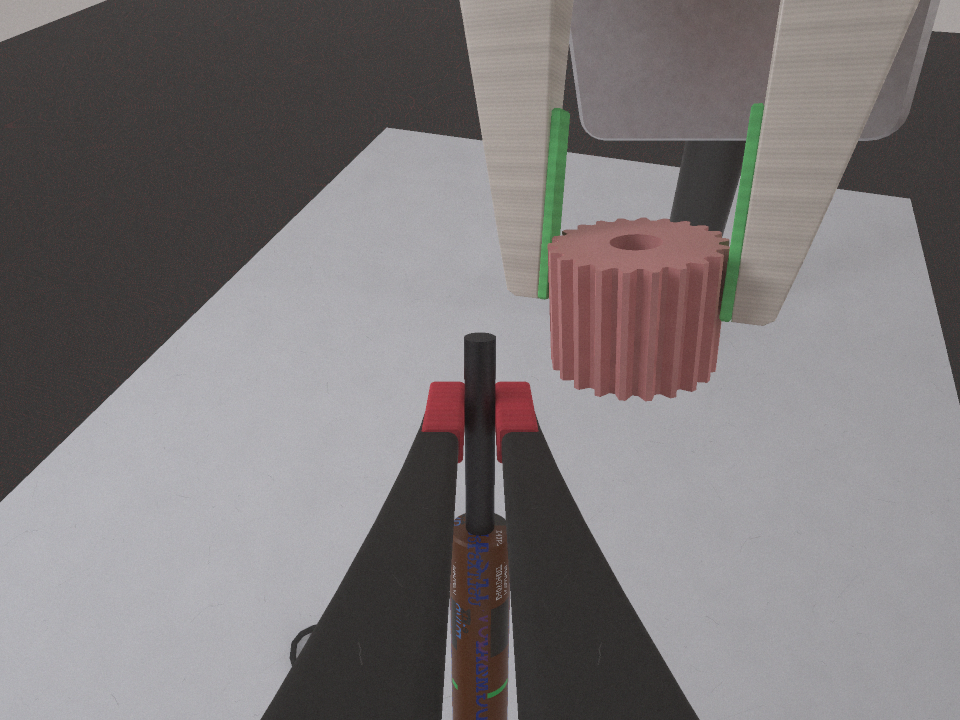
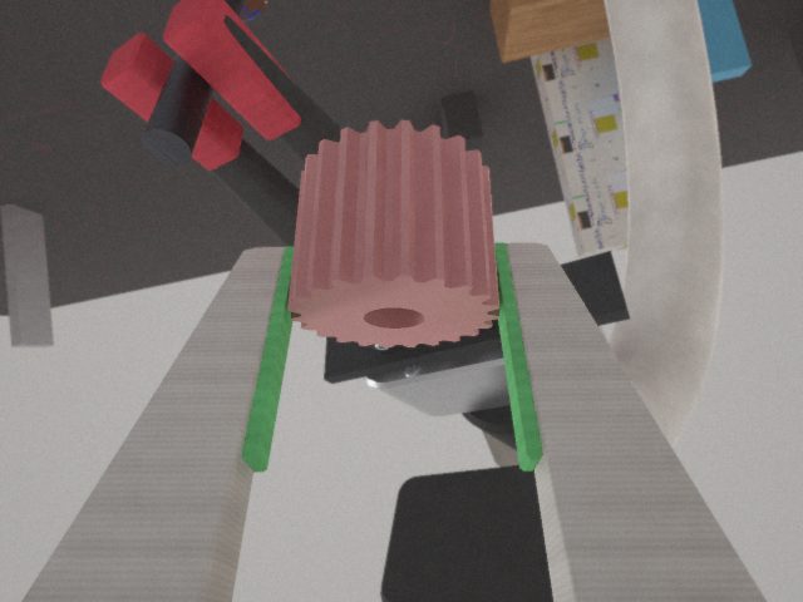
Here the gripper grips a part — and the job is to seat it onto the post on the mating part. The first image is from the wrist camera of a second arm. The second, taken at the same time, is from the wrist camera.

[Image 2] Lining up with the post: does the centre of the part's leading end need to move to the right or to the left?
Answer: Left
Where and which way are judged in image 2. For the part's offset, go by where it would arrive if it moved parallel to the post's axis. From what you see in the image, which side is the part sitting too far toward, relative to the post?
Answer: The right
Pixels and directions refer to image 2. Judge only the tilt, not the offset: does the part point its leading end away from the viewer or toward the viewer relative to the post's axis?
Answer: Toward
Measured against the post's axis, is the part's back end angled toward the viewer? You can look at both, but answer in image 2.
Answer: No
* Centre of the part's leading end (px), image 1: [631, 358]
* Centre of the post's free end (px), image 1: [479, 337]
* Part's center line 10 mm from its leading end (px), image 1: [633, 302]
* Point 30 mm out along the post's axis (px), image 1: [479, 176]
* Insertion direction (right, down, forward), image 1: [0.00, 0.94, 0.34]
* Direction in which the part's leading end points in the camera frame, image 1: [0.08, 0.88, 0.47]
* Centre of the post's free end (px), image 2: [166, 148]
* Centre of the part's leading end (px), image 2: [395, 186]
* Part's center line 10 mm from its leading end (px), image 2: [394, 250]
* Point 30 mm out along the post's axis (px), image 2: [89, 349]
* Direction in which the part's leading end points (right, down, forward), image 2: [0.00, -0.93, 0.37]
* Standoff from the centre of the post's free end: 2 mm
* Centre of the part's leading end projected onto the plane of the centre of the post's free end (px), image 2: [395, 175]
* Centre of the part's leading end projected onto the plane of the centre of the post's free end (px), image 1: [630, 372]
